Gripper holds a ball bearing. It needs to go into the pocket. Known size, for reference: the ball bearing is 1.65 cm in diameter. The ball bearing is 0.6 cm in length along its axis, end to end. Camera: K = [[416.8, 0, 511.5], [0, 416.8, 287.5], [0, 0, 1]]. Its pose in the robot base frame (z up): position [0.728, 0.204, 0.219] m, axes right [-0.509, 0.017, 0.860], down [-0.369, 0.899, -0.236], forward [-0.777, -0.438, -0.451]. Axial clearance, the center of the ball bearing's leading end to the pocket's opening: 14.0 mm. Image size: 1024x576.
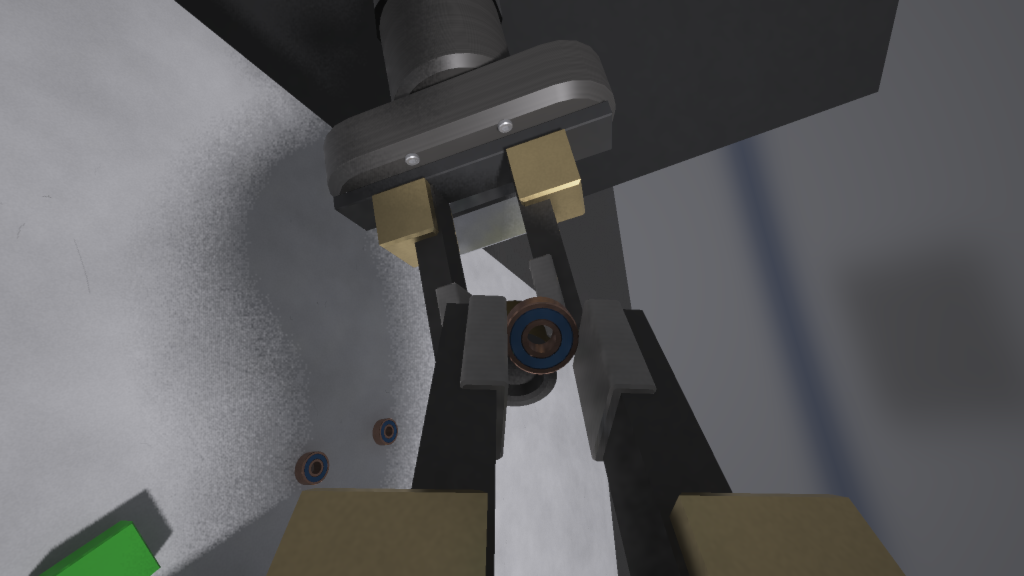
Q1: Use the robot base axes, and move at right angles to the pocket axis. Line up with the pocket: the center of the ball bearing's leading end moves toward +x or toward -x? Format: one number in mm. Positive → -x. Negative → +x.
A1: 18.8
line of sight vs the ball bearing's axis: 16.8°
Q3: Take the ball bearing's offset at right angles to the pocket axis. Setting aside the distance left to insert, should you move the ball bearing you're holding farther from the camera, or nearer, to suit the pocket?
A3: Farther
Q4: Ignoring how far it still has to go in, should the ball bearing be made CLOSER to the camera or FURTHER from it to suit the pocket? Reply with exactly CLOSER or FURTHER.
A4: FURTHER
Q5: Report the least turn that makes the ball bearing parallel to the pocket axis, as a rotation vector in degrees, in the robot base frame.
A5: [-12, 0, 19]
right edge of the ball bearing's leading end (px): (574, 328)
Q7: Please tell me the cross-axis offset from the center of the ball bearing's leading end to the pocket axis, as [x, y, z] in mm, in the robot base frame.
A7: [-18.8, 15.2, -16.9]
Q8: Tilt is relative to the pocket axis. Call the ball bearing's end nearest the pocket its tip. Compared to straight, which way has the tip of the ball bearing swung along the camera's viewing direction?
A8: Away from the camera
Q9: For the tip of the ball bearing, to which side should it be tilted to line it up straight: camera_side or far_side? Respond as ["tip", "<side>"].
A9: ["tip", "camera_side"]
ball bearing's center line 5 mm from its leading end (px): (541, 337)
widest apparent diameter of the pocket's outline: 56 px
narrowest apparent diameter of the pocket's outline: 41 px
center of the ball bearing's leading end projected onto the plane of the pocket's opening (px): (534, 297)
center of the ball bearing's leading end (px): (539, 331)
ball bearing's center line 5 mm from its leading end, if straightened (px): (540, 345)
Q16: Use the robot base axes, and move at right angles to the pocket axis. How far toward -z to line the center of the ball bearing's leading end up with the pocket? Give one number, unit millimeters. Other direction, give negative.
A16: 16.9
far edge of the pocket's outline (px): (518, 398)
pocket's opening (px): (516, 379)
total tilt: 22.5°
